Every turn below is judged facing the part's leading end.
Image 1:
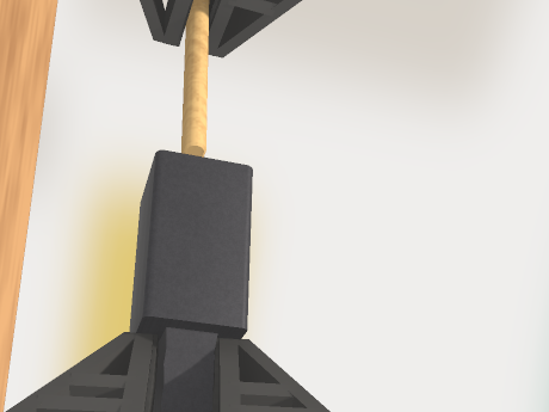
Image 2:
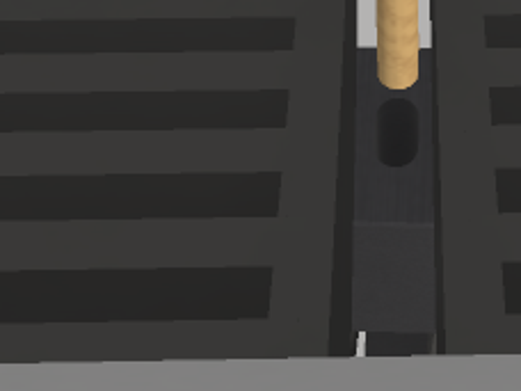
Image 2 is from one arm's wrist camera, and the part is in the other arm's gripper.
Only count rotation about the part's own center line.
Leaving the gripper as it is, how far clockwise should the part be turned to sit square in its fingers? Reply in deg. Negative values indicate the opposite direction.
11
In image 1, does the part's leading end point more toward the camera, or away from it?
away
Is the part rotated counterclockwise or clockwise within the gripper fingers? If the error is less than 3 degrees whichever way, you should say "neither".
counterclockwise
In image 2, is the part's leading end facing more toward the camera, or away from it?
toward
